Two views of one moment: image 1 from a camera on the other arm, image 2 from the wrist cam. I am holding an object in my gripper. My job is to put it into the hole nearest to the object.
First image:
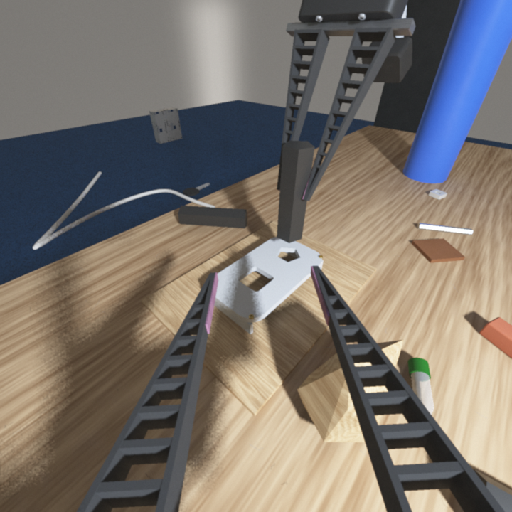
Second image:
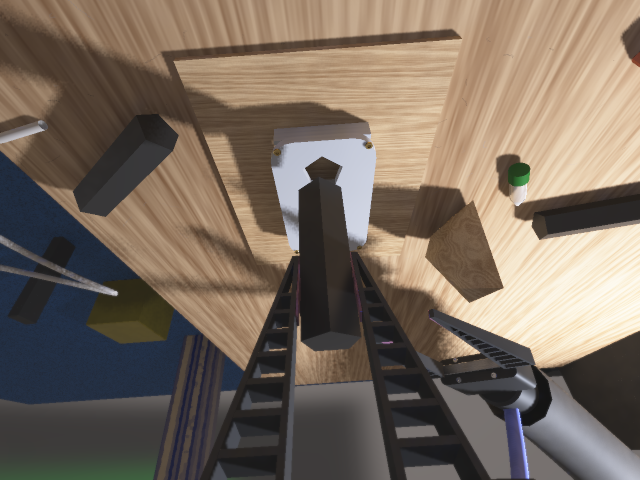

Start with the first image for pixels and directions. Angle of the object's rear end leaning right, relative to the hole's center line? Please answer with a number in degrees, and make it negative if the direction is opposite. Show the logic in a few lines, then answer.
Tip at (289, 235)
50 mm back along its center line: (293, 190)
If it were straight, that would be at (293, 190)
The difference has a component of 0.3 px right
At about 1.1 px/mm, that's 0.3 / 1.1 = 0.3 mm
Its rear end leans asin(0.3 / 50) = 0° that way
So: 0
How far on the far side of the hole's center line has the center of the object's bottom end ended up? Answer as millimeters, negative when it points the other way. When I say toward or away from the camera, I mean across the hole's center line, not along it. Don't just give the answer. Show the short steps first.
The first image: tip at (289, 235), hole at (288, 254)
The second image: tip at (320, 193), hole at (322, 173)
Let g be the gap along the axis, d the offset away from the first image's camera, and s the offset to the right in the first image
s ≈ -0.8 mm
In the first image it looks 19.1 mm out along the axis: 0.79 g + 0.62 d = 19.1
In the second image it looks 11.9 mm out along the axis: 0.66 g - 0.63 d - 0.41 s = 11.9
Solving: g = 21.2 mm, d = 3.8 mm
So: 3.8
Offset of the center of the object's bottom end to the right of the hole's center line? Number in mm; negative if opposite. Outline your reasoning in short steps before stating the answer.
Tip at (289, 235), hole at (288, 254)
Gap along the axis ≈ 21.2 mm
Pushed straight in, it lands at (287, 251)
Its miss has a component of 0.8 px left
Scale that way ≈ 0.93 px/mm
Offset = 0.8 / 0.93 = 0.9 mm
So: -0.9
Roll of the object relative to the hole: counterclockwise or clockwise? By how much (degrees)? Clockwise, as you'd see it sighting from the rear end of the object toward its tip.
0°
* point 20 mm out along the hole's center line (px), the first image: (289, 238)
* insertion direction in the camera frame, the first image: [-0.01, 0.78, 0.63]
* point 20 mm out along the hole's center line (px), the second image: (324, 195)
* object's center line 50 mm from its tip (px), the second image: (325, 263)
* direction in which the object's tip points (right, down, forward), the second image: [-0.05, -0.80, 0.60]
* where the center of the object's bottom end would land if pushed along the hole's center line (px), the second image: (318, 170)
